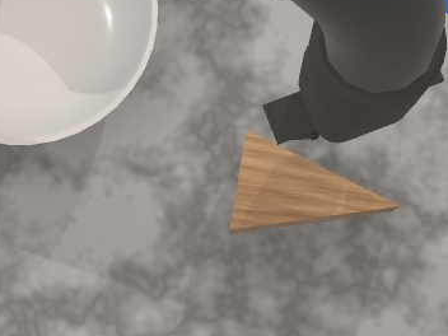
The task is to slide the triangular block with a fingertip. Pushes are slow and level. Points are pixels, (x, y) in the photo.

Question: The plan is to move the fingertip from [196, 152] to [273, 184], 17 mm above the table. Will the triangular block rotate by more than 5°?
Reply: No
